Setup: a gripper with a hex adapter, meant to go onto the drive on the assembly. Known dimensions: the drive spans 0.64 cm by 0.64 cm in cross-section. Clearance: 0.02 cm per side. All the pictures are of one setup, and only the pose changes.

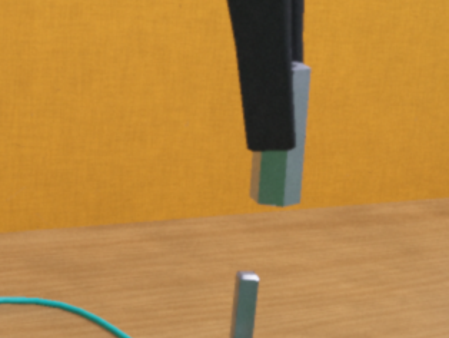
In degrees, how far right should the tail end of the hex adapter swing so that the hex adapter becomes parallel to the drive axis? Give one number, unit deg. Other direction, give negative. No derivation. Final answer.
2

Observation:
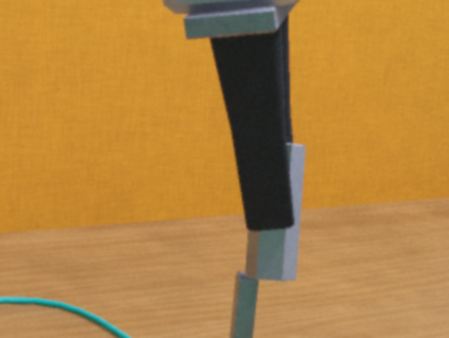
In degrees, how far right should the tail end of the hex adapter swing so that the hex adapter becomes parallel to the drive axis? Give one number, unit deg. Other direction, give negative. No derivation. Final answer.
2

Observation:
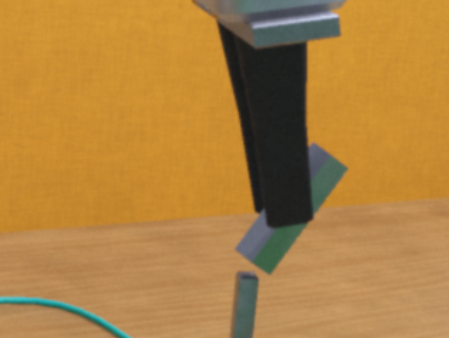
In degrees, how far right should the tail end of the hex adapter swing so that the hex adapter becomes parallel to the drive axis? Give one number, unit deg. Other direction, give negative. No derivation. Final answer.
-30

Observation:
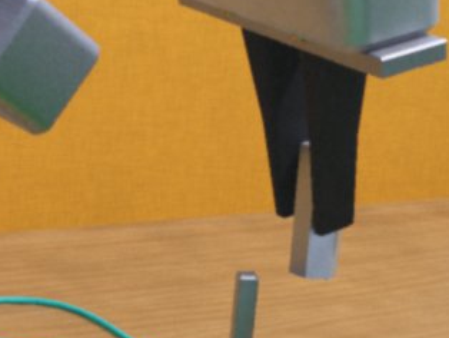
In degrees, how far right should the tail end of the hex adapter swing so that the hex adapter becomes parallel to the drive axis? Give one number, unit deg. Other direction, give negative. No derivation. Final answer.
1

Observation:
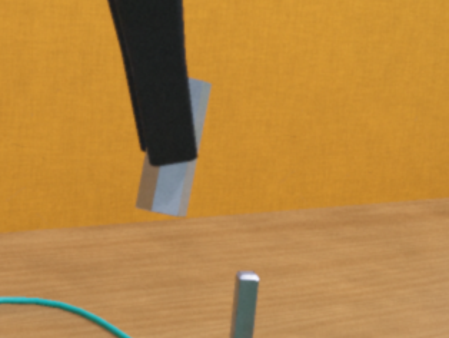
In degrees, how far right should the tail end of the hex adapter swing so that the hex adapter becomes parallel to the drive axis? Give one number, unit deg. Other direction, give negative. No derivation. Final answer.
-6
